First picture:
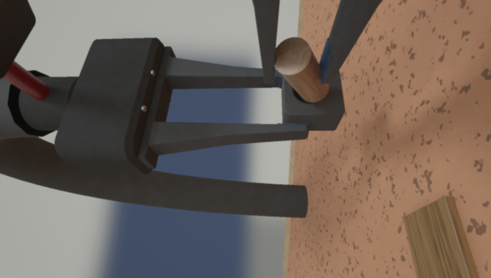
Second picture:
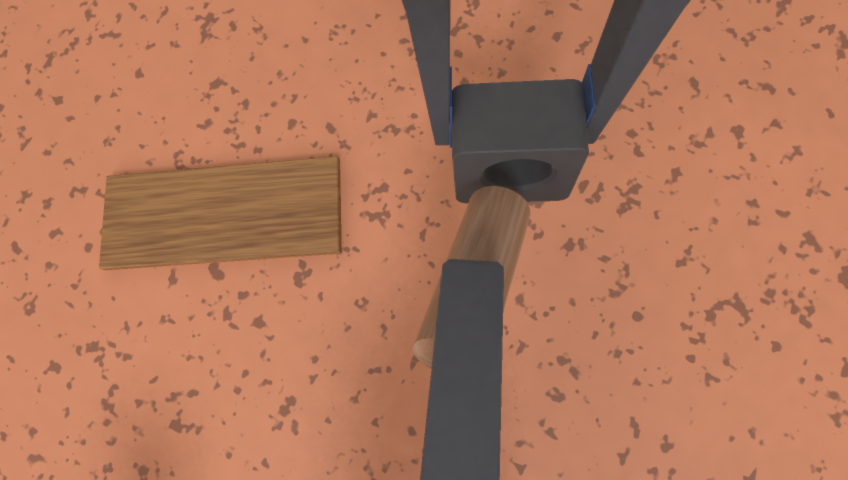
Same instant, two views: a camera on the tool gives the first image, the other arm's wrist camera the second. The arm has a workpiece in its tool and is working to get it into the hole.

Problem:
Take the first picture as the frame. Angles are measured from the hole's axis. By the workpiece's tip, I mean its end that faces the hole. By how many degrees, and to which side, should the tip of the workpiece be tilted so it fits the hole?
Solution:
16° to the left
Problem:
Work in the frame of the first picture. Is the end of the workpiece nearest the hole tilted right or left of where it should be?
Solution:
right
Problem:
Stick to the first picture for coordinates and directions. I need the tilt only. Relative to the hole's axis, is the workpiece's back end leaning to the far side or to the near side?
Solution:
Near side
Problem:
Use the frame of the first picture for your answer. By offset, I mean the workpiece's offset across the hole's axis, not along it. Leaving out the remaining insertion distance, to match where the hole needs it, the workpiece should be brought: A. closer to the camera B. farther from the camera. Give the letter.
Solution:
B
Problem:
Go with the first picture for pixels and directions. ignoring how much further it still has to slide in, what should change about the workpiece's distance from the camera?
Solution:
make it farther
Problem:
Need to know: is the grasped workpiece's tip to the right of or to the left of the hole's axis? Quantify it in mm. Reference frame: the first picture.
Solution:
Right, 2.7 mm
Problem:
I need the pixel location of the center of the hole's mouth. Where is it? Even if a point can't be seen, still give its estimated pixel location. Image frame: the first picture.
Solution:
(309, 89)
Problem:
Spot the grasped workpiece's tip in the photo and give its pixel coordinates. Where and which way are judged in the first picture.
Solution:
(313, 87)
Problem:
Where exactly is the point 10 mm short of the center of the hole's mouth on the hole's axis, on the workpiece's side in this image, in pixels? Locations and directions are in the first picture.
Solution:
(311, 81)
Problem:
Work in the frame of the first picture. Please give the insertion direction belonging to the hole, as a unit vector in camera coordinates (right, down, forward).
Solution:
[0.04, 0.44, 0.90]
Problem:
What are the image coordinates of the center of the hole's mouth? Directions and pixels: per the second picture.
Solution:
(517, 176)
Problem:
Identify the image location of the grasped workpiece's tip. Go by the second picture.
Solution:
(499, 209)
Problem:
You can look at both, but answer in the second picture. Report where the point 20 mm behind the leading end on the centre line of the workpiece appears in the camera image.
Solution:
(484, 254)
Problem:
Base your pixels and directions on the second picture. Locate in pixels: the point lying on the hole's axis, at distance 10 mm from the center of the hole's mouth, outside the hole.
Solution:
(519, 203)
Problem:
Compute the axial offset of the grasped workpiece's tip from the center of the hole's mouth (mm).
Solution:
11.3 mm
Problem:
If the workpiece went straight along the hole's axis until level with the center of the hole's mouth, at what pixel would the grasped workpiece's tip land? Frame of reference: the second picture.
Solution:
(498, 177)
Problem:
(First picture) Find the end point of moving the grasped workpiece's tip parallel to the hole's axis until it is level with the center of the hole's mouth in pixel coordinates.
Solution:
(311, 97)
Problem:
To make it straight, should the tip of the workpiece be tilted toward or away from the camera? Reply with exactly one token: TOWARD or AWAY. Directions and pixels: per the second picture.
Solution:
TOWARD
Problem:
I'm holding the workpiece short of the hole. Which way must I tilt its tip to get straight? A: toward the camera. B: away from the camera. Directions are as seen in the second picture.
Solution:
A
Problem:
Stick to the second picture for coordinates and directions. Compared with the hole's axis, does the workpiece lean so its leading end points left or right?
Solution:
Right
